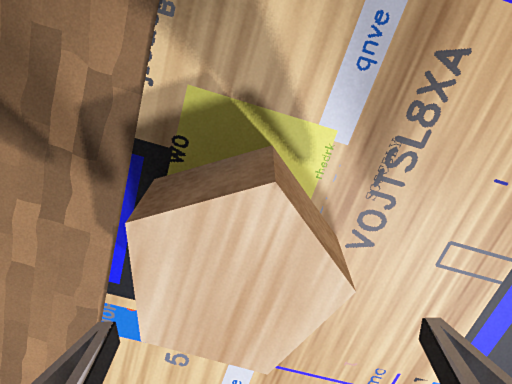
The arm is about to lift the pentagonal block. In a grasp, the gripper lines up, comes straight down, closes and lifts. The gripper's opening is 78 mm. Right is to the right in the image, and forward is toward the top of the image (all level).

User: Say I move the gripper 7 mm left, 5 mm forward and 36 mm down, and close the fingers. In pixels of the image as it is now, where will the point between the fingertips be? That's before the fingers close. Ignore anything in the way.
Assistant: (246, 242)

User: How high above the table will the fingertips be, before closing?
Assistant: 10 mm

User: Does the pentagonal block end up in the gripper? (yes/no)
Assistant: yes

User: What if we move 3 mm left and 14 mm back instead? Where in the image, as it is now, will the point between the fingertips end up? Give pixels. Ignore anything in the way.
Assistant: (254, 368)

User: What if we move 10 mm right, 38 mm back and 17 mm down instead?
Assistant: (294, 379)

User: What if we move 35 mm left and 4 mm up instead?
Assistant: (127, 341)

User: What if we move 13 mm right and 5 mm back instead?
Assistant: (316, 346)
